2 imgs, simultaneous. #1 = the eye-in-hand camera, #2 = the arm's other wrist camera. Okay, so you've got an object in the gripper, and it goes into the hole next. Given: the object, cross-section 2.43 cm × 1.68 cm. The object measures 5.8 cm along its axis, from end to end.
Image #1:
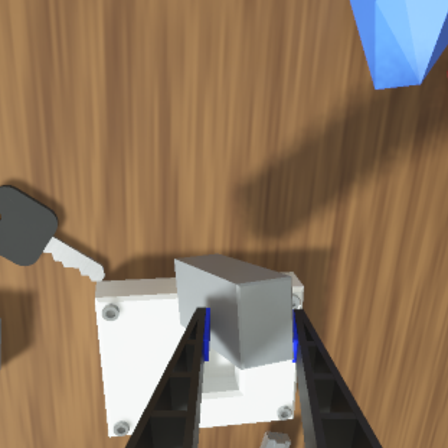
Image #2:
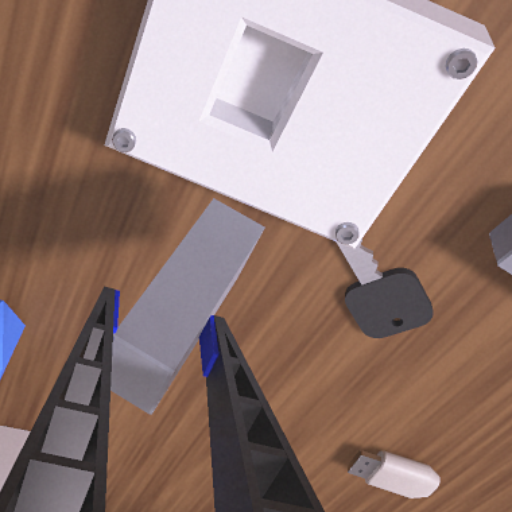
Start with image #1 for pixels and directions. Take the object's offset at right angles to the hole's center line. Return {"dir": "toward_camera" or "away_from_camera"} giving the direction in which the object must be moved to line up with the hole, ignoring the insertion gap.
{"dir": "away_from_camera"}
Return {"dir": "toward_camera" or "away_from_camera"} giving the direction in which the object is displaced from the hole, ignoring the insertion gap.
{"dir": "toward_camera"}
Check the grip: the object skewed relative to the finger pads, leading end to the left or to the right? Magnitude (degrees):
left, 23.0°
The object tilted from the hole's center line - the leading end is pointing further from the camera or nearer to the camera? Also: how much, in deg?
further, 8.2°
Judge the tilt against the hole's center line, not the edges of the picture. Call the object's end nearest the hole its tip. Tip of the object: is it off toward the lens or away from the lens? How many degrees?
Away from the lens, 8.2°
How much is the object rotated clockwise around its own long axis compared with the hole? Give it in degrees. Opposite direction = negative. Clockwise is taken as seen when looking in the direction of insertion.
-1.1
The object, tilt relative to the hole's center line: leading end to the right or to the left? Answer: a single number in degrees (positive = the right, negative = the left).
-15.2
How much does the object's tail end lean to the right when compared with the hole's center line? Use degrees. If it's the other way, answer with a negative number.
15.2
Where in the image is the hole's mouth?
(219, 368)
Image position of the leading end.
(198, 288)
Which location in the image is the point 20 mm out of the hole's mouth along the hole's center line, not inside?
(227, 394)
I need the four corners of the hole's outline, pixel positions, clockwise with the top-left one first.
(197, 342), (241, 339), (240, 392), (198, 396)
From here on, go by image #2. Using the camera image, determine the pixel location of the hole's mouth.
(257, 88)
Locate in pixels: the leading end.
(227, 238)
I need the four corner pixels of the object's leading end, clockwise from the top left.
(216, 199), (263, 226), (237, 274), (194, 249)
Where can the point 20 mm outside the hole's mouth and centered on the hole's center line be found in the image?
(249, 120)
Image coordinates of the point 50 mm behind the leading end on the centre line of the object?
(147, 356)
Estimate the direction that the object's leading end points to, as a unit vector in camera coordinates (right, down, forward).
[0.47, -0.67, 0.57]
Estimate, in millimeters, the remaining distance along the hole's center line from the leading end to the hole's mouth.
10.0 mm
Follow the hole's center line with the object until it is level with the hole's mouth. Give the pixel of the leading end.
(231, 220)
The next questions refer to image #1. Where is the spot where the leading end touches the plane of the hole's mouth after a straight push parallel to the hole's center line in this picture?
(195, 278)
